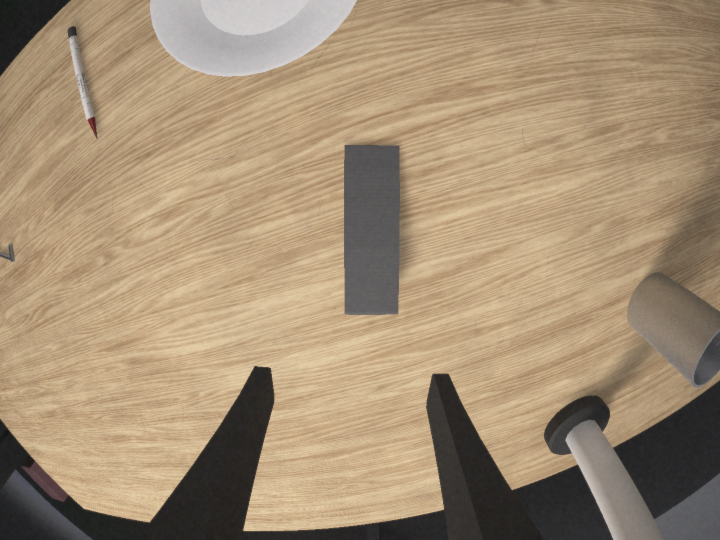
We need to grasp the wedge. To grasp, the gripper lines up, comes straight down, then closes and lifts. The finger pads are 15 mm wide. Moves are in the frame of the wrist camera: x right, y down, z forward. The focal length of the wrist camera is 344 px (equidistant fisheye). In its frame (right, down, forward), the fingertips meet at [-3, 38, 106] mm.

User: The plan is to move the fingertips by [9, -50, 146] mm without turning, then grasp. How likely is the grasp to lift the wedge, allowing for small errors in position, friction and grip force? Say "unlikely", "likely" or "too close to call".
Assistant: likely
